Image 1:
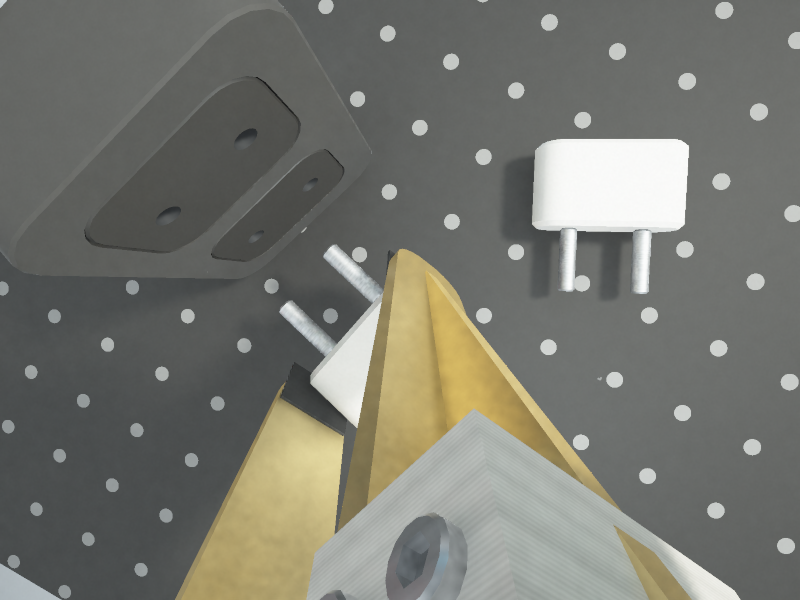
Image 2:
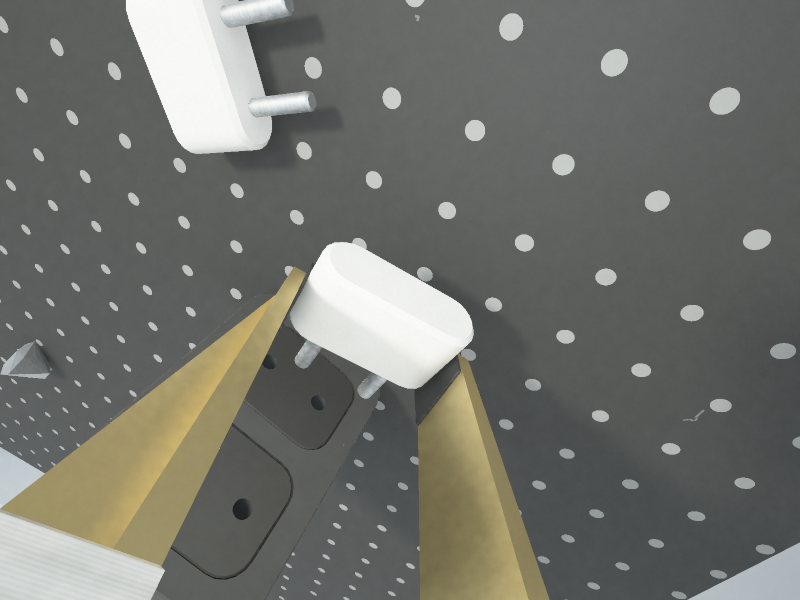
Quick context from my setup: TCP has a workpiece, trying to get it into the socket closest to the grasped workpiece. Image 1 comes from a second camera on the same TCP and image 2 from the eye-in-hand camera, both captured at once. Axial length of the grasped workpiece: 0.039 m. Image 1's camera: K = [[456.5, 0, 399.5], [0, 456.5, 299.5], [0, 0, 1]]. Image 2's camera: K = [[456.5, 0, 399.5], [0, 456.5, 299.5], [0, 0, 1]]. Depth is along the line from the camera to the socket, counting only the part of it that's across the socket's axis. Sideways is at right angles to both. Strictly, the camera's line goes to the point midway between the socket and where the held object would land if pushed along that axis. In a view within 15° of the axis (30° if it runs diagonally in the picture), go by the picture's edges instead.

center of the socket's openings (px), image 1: [283, 211]
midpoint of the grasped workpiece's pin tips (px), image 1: [305, 278]
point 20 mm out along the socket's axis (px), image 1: [335, 270]
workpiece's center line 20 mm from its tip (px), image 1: [364, 334]
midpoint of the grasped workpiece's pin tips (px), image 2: [333, 377]
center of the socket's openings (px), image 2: [294, 382]
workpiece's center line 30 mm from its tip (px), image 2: [384, 314]
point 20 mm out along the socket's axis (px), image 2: [324, 351]
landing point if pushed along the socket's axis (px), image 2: [307, 401]
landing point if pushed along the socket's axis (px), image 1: [261, 227]
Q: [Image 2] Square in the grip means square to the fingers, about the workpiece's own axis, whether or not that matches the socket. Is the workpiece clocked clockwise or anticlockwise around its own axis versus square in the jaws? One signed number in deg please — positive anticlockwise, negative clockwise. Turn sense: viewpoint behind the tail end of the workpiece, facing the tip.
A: 0.0
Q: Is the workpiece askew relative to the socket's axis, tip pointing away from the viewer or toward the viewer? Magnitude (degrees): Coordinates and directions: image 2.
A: away, 0.4 degrees
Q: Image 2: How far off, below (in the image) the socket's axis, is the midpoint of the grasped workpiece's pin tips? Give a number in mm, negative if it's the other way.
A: 6.7
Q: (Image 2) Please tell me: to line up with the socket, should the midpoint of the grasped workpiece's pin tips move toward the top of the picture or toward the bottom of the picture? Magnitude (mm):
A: up, 6.7 mm
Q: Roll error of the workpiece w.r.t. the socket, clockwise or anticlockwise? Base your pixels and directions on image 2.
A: anticlockwise
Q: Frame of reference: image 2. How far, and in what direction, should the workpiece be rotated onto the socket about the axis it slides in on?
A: 13.3 degrees clockwise
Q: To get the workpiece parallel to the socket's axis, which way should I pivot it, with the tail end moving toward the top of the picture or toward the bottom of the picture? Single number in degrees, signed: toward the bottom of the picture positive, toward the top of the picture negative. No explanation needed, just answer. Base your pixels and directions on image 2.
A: 5.3
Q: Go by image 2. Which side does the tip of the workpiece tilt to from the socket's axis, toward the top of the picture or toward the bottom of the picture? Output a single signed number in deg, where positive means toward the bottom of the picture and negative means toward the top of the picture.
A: 5.3
